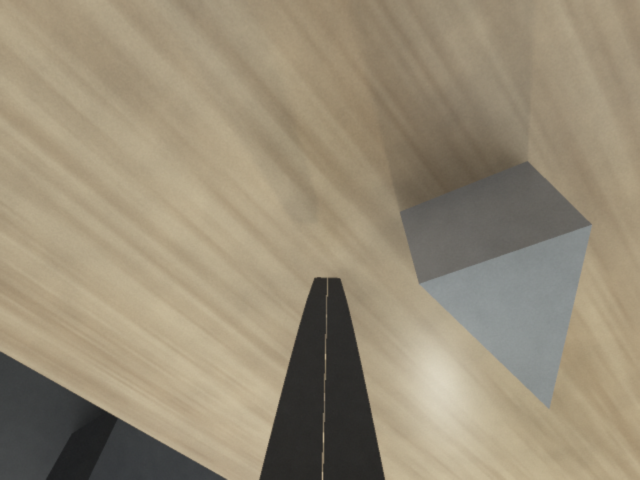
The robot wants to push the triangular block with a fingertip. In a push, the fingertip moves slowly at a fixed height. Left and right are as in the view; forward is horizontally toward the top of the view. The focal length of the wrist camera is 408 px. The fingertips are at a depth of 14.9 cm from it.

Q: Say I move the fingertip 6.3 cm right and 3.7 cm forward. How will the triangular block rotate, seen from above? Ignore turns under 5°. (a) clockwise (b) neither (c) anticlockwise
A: a
